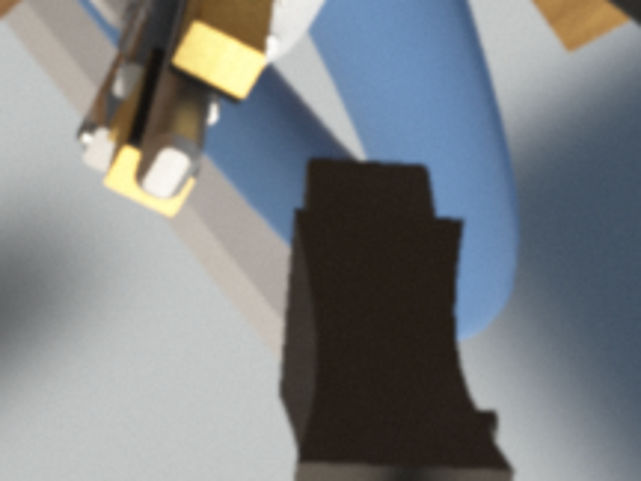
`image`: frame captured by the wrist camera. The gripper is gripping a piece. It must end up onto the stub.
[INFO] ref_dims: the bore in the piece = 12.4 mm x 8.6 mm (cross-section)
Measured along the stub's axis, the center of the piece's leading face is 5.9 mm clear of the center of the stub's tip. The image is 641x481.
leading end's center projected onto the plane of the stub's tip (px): (361, 201)
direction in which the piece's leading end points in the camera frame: [-0.08, -0.53, 0.84]
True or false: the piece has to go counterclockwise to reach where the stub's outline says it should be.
False.
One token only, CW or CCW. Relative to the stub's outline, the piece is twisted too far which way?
CCW
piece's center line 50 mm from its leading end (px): (380, 462)
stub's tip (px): (165, 173)
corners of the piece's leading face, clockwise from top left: (306, 155), (430, 163), (412, 286), (295, 280)
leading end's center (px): (361, 223)
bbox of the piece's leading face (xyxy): [295, 155, 430, 286]
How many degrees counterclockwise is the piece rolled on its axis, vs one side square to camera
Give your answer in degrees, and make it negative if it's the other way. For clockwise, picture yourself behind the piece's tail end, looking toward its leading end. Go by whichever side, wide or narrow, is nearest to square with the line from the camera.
-9
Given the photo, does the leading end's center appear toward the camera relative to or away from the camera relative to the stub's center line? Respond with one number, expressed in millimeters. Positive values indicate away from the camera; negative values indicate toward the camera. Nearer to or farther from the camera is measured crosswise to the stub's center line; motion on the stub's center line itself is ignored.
+0.7
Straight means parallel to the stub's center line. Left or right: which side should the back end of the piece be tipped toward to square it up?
Left
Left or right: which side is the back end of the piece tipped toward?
Right
